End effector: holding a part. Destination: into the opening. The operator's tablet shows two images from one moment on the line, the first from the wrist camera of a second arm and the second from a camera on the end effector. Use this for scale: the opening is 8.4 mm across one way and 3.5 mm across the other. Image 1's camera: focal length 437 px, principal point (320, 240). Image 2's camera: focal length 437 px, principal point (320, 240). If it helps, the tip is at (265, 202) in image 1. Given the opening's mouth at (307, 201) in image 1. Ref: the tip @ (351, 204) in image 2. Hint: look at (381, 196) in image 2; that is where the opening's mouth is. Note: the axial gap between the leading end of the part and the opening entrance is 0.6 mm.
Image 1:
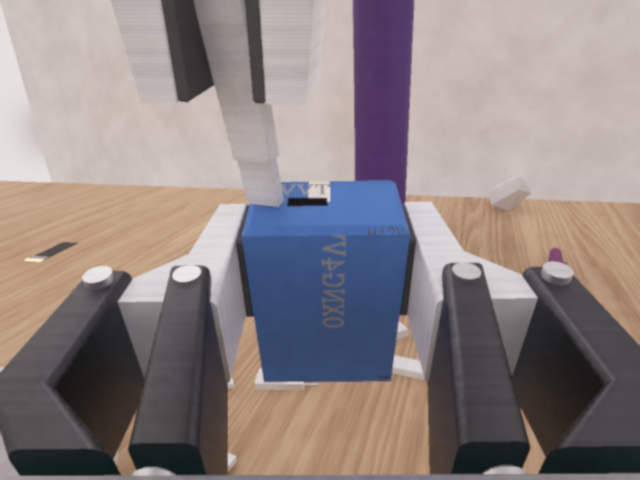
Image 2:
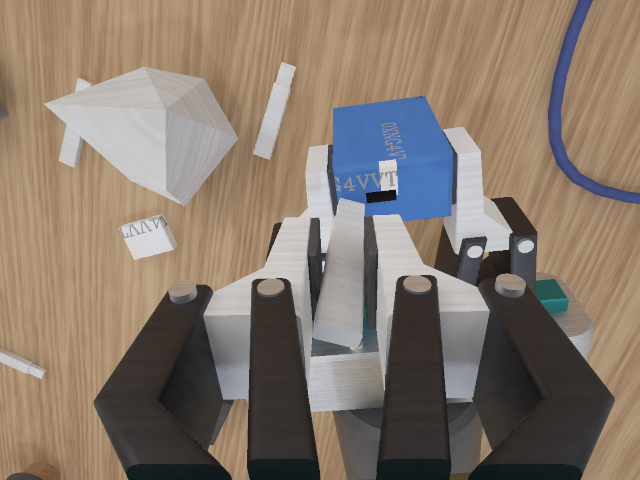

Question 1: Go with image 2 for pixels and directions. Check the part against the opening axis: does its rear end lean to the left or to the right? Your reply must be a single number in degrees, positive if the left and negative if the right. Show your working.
Tip at (351, 204)
30 mm back along its center line: (343, 273)
If it were straight, that would be at (355, 273)
The difference has a component of 11.7 px to the left
At about 4.36 px/mm, that's 11.7 / 4.36 = 2.7 mm
Its rear end leans asin(2.7 / 30) = 5° that way, so its tip points to the right
Answer: +5
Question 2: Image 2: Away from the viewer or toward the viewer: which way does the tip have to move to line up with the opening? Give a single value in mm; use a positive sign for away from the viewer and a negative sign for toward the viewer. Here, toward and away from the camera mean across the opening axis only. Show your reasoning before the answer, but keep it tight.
Image 2: tip at (351, 204), opening at (381, 196)
Image 1: tip at (265, 202), opening at (307, 201)
Let g be the gap along the axis, d the offset away from image 2's camera, and s the offset to the right in image 2
s ≈ -8.6 mm
In image 2 it looks 0.7 mm out along the axis: 0.52 g + 0.85 d + 0.06 s = 0.7
In image 1 it looks 0.2 mm out along the axis: 0.86 g - 0.51 d - 0.02 s = 0.2
Solving: g = 0.6 mm, d = 1.0 mm
Answer: -1.0
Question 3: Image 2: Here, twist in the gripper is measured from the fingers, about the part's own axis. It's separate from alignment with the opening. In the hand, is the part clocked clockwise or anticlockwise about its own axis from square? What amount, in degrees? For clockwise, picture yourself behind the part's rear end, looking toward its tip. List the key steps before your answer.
Across its tip, its midline runs from (338, 201) to (363, 207)
Square in the fingers, that would run from (338, 204) to (364, 204)
So it's rolled about 16° clockwise
Answer: 16° clockwise
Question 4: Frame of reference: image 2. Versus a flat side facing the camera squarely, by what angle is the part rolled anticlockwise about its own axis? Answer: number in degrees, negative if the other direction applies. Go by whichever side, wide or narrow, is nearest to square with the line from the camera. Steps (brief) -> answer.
Across its tip, its midline runs from (338, 201) to (363, 207)
Square to the camera, that would run from (338, 202) to (364, 205)
So it's rolled about 10° clockwise
Answer: -10
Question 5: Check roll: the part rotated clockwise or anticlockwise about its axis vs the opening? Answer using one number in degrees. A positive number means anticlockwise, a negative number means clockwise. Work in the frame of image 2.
-21
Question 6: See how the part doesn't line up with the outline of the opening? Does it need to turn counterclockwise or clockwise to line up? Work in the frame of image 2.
counterclockwise
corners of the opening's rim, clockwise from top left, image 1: (287, 197), (327, 197), (327, 205), (286, 206)
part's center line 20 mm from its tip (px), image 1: (245, 106)
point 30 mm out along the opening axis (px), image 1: (301, 49)
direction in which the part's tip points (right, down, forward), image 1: [0.11, 0.81, 0.58]
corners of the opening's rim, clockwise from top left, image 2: (365, 192), (396, 189), (396, 200), (366, 203)
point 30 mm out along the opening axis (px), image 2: (392, 264)
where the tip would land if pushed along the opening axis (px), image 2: (351, 203)
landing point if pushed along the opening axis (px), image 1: (265, 204)
